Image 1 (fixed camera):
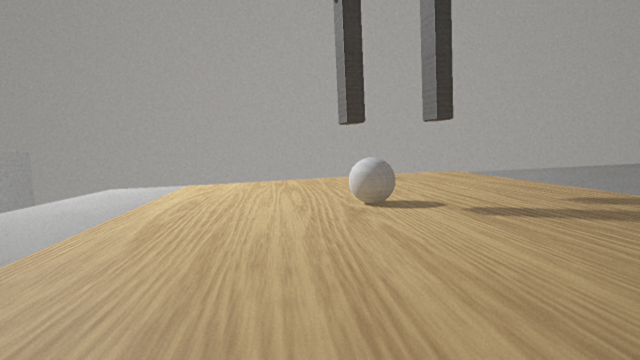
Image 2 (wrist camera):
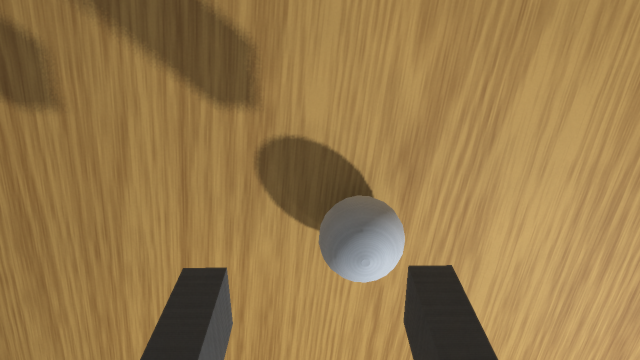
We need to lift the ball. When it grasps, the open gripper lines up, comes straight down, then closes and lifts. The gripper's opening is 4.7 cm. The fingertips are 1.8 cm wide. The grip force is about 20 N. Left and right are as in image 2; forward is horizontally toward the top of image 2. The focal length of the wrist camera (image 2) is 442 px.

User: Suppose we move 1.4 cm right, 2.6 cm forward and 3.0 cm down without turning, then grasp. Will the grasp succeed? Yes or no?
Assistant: No

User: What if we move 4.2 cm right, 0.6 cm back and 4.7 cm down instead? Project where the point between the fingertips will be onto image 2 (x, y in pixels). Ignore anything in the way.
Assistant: (430, 225)

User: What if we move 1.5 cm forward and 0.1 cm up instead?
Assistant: (317, 246)

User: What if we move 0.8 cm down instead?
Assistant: (317, 274)

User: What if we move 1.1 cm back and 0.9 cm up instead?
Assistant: (318, 349)
